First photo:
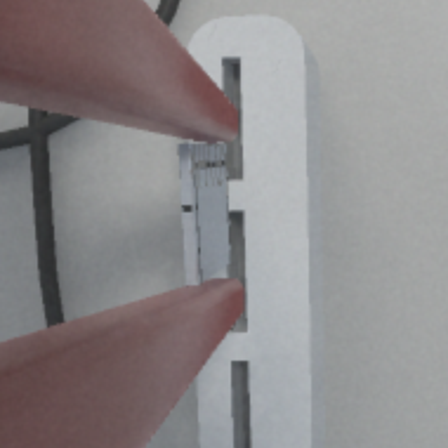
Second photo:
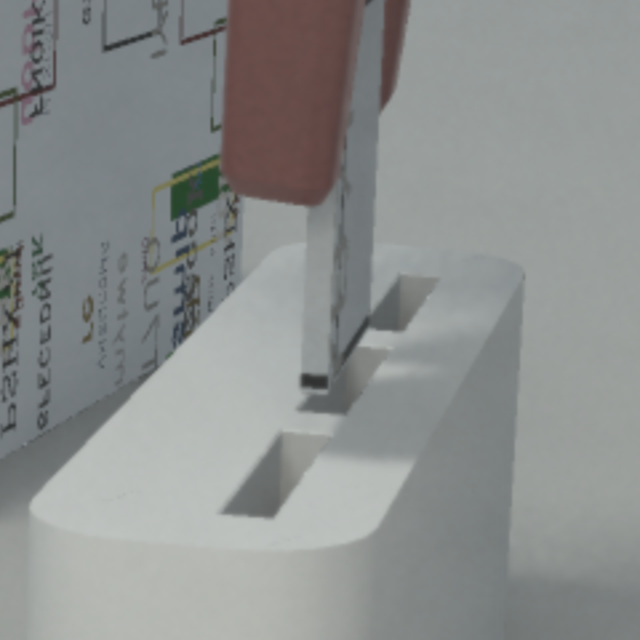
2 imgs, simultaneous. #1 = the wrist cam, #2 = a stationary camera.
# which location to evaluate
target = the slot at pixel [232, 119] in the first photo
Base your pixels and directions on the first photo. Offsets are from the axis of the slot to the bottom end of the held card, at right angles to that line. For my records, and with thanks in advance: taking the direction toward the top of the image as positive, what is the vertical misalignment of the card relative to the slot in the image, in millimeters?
-17.3 mm
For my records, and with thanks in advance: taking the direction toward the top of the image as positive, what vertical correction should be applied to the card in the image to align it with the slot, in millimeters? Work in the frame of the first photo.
+17.3 mm
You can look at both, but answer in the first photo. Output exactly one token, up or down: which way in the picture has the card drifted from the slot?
down
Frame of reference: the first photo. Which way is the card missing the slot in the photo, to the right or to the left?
It's missing it to the left.
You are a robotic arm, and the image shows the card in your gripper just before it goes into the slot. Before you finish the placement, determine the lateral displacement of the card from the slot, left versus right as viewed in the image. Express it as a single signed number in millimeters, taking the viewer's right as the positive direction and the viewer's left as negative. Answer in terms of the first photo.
-1.0 mm
